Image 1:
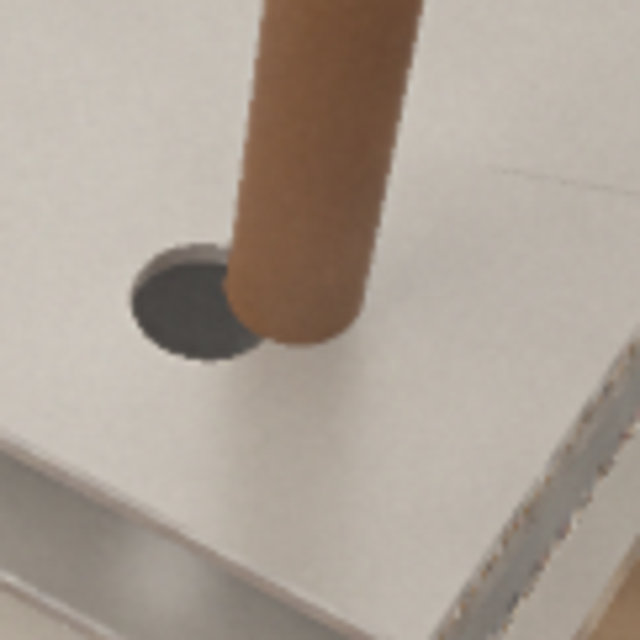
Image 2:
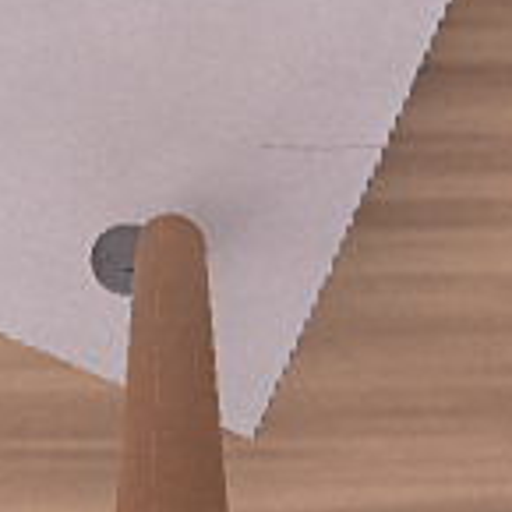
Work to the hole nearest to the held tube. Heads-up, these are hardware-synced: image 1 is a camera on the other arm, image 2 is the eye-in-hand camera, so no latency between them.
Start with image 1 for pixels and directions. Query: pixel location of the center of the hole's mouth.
(205, 301)
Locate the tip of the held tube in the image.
(295, 288)
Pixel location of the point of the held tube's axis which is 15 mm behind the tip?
(318, 149)
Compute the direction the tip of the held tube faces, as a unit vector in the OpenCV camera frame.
[-0.01, 0.51, 0.86]
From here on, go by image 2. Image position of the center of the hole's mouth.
(127, 260)
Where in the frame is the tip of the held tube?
(170, 247)
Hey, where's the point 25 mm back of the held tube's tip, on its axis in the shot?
(170, 300)
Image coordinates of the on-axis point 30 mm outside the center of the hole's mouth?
(113, 310)
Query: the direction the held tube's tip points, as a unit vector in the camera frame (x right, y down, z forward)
[0.00, -0.23, 0.97]
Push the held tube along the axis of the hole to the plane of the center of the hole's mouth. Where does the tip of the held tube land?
(170, 247)
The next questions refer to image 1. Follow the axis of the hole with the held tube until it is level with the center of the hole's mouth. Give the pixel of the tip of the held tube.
(294, 292)
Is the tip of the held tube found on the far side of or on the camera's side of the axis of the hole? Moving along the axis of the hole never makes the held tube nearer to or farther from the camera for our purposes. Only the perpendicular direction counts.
Far side
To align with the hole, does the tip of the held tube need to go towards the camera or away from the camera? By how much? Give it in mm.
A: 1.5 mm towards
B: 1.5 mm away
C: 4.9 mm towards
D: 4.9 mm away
A
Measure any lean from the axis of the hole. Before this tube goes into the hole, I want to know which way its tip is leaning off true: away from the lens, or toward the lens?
Away from the lens
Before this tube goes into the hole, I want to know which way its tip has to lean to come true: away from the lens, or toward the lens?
Toward the lens
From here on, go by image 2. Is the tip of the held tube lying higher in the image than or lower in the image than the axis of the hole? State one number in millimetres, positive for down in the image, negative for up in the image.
-1.8
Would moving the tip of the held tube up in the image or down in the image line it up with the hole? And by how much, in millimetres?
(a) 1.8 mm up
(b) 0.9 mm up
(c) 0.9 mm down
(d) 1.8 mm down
d
